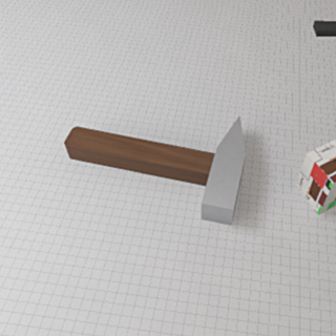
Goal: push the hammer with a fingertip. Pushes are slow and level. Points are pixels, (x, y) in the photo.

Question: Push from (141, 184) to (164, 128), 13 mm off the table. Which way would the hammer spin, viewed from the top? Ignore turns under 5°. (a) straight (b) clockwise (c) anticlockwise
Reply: b
